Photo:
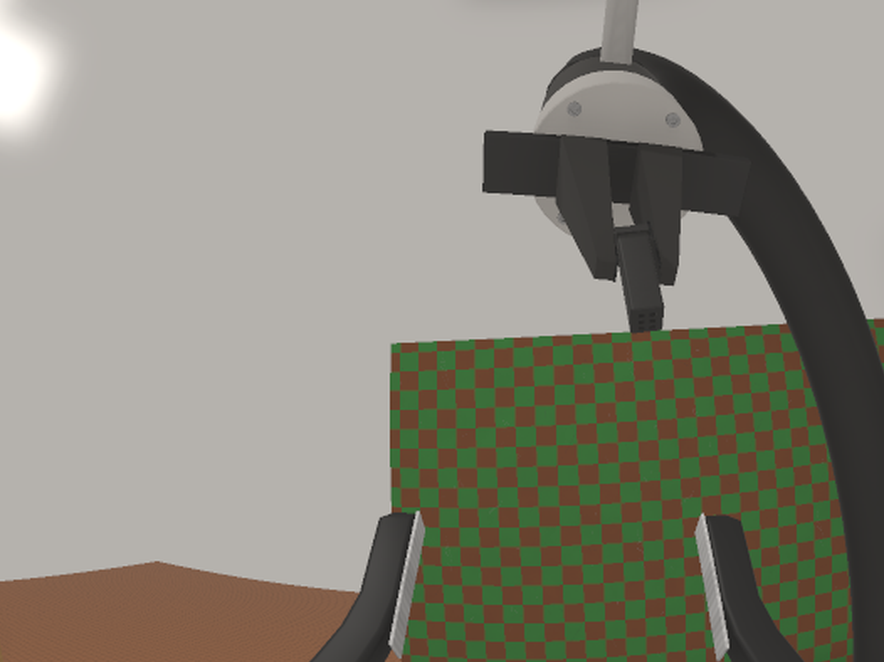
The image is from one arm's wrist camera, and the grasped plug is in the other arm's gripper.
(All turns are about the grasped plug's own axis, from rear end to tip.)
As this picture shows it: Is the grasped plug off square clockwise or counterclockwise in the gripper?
counterclockwise
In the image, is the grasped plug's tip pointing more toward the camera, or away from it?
toward
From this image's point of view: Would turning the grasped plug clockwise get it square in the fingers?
yes
